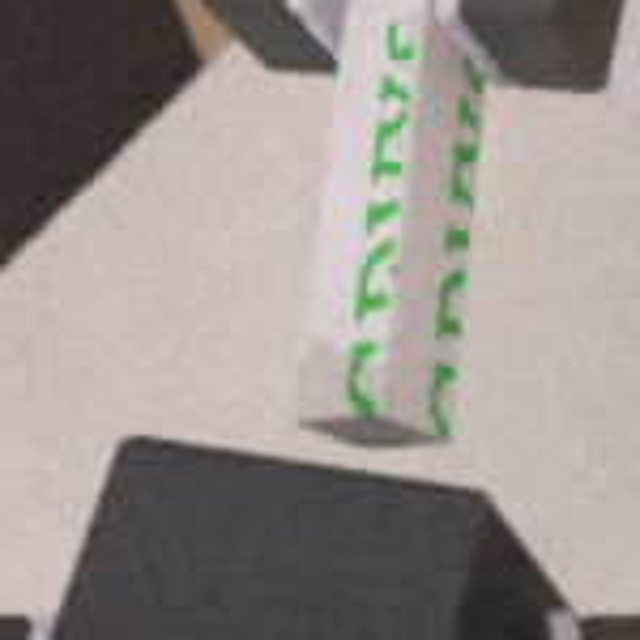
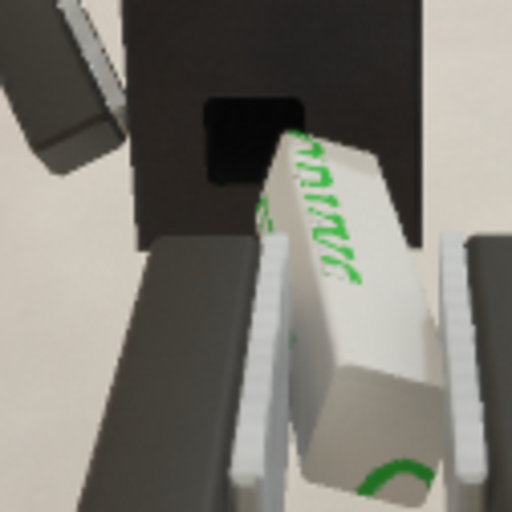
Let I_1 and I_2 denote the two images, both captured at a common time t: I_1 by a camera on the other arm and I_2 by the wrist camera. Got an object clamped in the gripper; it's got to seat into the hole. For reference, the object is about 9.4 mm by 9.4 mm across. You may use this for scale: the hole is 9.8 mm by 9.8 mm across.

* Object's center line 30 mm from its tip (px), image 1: (410, 86)
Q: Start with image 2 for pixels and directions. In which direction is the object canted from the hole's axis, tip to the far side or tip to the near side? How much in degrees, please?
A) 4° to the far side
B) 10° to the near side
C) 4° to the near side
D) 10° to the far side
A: D
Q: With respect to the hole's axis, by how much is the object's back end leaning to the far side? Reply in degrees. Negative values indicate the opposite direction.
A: -10
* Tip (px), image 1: (371, 432)
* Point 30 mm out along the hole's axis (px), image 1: (509, 216)
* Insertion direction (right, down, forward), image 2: [0.02, -0.39, 0.92]
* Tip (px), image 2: (316, 188)
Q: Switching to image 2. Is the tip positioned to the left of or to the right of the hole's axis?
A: Right
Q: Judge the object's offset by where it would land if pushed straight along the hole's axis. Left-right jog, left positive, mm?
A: 6 mm
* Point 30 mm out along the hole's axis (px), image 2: (235, 312)
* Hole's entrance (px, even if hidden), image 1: (411, 558)
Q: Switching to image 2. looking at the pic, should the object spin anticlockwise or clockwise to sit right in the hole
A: anticlockwise
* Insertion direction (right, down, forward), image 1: [-0.28, 0.86, -0.42]
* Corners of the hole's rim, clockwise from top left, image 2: (202, 97), (303, 96), (306, 185), (207, 186)
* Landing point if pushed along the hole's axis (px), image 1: (337, 544)
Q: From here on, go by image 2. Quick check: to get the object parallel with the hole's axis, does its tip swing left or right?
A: Right
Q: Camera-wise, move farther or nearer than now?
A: Farther
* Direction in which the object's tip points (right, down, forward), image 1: [-0.12, 0.93, -0.34]
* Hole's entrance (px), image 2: (255, 141)
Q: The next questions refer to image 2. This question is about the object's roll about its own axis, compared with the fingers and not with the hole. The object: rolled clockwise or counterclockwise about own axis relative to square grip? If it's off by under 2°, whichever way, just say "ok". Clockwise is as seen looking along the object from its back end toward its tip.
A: Clockwise
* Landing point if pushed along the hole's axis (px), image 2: (318, 139)
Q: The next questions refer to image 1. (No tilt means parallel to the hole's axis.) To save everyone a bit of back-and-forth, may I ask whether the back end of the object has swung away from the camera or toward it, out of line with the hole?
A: Toward
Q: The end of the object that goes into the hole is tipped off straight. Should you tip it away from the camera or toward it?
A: toward
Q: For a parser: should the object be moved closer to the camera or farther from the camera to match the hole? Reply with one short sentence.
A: It should be moved closer to the camera.
